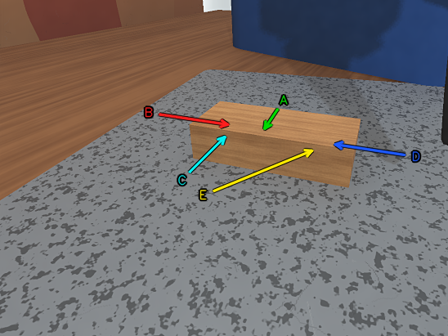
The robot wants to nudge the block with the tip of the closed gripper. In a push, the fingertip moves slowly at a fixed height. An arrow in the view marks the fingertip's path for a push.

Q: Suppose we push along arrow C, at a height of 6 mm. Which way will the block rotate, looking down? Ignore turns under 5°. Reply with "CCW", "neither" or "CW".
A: CW
